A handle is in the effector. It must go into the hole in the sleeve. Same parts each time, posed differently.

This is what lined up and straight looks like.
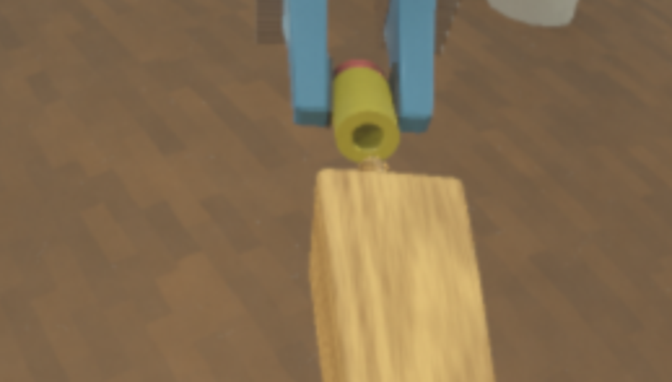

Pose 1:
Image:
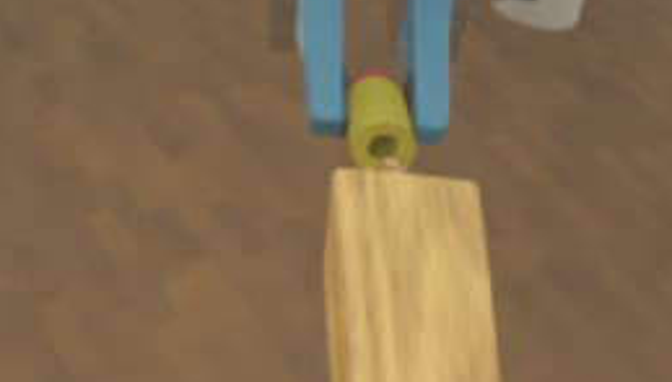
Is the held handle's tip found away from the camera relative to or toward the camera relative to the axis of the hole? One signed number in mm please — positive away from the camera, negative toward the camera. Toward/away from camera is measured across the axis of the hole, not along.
-1
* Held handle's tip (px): (391,169)
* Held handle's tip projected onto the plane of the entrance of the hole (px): (386,143)
